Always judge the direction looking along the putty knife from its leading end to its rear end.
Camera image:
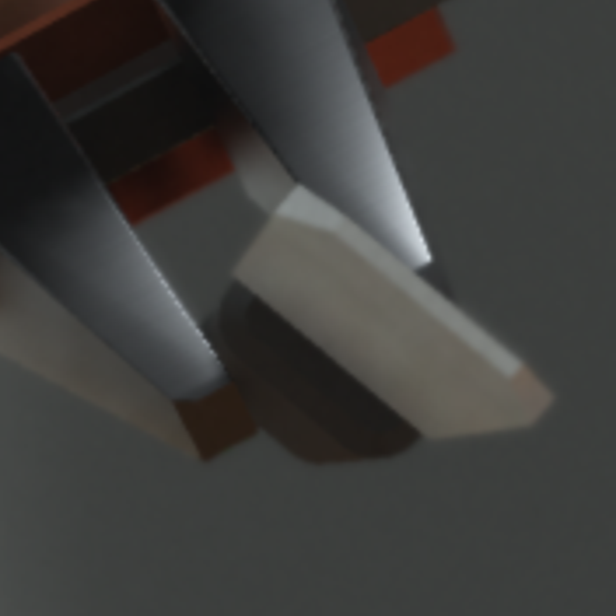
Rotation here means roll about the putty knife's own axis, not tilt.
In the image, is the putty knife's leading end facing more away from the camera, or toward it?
toward
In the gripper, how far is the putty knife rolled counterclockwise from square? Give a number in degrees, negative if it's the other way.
21
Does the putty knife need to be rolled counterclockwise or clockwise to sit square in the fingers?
clockwise
